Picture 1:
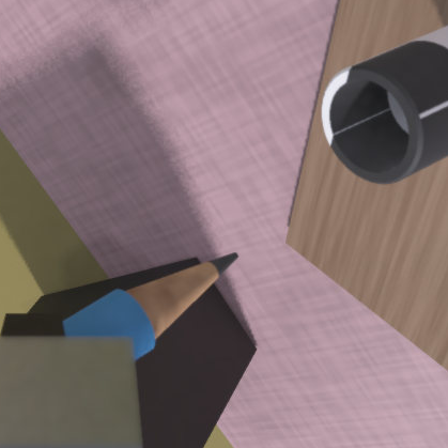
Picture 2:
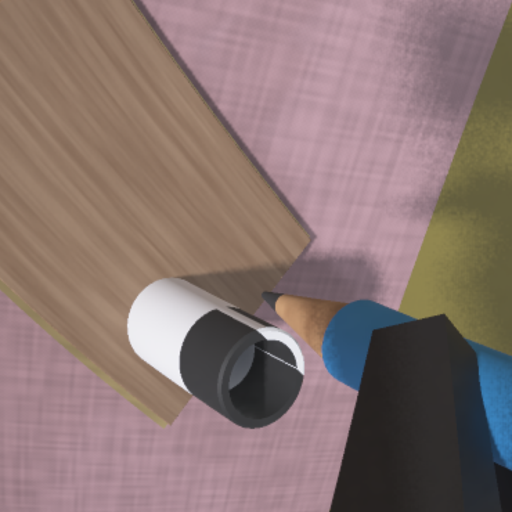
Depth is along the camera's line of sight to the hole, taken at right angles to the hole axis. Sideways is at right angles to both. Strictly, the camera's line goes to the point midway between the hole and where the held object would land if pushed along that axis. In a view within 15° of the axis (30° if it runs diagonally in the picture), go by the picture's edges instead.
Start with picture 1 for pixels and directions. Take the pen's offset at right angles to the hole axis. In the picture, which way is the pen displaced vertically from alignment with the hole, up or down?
Down
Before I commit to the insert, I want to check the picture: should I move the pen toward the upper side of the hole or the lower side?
Move it toward the upper side in the picture.
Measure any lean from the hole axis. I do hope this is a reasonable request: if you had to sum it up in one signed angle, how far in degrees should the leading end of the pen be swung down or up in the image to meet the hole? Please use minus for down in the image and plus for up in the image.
-4°
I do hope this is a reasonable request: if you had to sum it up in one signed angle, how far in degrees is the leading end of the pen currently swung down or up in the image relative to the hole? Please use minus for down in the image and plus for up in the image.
+4°
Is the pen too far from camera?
Yes
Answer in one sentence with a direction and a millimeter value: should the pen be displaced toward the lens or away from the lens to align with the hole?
It should be displaced 17.9 mm toward the lens.
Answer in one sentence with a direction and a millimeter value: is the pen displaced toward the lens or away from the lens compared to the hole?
It is displaced 17.9 mm away from the lens.
